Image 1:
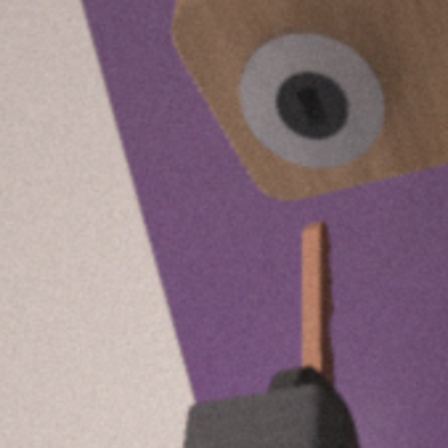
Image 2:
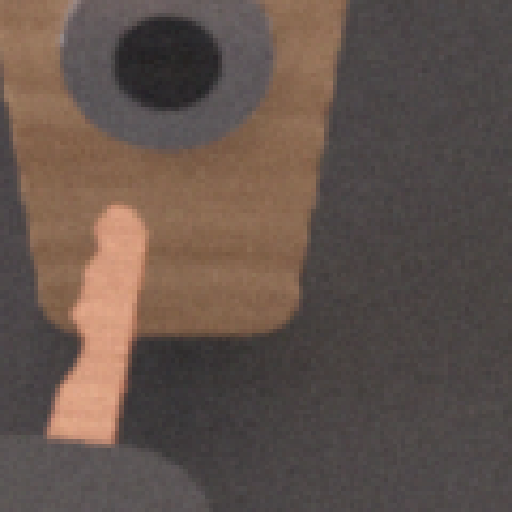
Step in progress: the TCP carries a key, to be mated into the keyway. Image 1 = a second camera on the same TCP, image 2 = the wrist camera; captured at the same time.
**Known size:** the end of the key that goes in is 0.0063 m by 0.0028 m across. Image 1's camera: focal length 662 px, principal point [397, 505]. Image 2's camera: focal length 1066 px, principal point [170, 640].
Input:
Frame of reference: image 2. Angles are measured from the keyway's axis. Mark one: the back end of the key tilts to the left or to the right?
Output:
left
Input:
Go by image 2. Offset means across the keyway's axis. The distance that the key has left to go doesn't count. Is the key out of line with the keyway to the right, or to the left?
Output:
left
